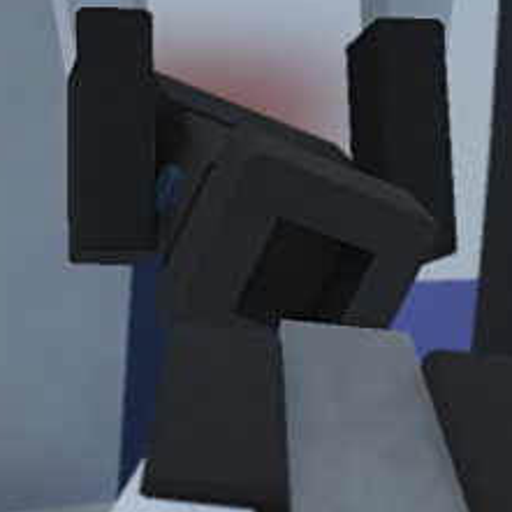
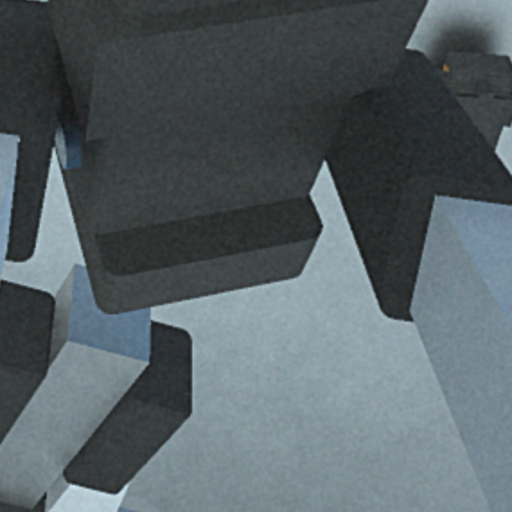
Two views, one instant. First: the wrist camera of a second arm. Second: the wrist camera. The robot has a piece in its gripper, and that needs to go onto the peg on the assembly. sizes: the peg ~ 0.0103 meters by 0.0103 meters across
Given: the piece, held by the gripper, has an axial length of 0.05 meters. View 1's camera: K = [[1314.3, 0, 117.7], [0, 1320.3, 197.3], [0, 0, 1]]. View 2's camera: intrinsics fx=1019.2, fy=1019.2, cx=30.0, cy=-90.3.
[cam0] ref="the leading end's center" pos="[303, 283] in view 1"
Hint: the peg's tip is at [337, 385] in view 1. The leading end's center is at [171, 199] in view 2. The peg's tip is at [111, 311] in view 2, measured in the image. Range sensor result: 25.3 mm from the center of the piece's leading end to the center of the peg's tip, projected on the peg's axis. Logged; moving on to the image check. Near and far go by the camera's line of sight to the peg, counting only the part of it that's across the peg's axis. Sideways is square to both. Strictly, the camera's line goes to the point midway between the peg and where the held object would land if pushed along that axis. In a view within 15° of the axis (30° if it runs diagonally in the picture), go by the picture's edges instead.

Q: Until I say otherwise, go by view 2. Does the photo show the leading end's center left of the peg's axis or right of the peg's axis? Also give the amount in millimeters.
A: left, 1.5 mm

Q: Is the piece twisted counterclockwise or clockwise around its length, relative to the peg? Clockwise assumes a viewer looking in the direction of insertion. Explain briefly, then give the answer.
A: Across its leading end, its midline runs from [72, 217] to [268, 181]
Matched to the peg, that would run from [69, 185] to [275, 213]
So it's rolled about 20° counterclockwise
Answer: counterclockwise

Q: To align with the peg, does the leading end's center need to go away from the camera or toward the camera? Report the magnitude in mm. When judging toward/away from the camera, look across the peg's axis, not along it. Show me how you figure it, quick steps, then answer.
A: View 2: leading end at [171, 199], peg at [111, 311]
View 1: leading end at [303, 283], peg at [337, 385]
Let g be the gap along the axis, d the offset away from view 2's camera, and s the offset to the right in view 2
s ≈ -1.5 mm
In view 2 it looks 13.0 mm out along the axis: 0.56 g + 0.83 d + 0.01 s = 13.0
In view 1 it looks 10.4 mm out along the axis: 0.37 g - 0.91 d + 0.2 s = 10.4
Solving: g = 25.4 mm, d = -1.4 mm
Answer: away, 1.4 mm

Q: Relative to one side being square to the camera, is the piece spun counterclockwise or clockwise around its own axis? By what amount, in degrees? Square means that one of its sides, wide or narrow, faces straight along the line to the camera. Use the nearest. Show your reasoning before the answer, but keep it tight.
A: Across its leading end, its midline runs from [72, 217] to [268, 181]
Square to the camera, that would run from [73, 168] to [274, 231]
So it's rolled about 31° counterclockwise
Answer: counterclockwise, 31°

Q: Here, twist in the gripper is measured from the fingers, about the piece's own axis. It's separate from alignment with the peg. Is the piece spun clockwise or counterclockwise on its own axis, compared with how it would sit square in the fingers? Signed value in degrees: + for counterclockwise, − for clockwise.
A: 20

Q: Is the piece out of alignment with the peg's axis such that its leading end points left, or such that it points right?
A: right

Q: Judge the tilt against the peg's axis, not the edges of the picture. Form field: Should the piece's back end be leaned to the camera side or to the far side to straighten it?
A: The back end should be leaned 12° to the far side.

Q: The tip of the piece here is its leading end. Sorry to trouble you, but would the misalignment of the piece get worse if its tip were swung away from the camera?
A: Yes

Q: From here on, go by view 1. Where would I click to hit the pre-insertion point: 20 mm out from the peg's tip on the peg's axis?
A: [325, 307]

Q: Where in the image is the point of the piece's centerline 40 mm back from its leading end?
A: [221, 156]

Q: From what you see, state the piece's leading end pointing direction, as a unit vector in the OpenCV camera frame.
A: [0.13, 0.35, -0.93]

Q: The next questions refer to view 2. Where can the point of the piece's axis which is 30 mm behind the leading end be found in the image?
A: [217, 22]

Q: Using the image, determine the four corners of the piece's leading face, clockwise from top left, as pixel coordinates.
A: [49, 129], [233, 98], [308, 277], [98, 319]

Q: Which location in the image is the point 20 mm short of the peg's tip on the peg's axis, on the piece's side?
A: [171, 225]

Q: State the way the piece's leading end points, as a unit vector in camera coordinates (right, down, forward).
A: [-0.03, 0.71, 0.71]

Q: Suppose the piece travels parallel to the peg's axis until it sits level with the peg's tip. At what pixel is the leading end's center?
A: [95, 311]

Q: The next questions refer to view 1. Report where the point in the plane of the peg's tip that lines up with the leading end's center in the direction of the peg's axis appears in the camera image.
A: [313, 376]

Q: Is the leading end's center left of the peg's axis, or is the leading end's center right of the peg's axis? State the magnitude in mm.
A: left, 1.8 mm

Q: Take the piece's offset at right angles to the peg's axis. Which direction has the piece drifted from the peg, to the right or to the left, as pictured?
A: It has drifted to the left.
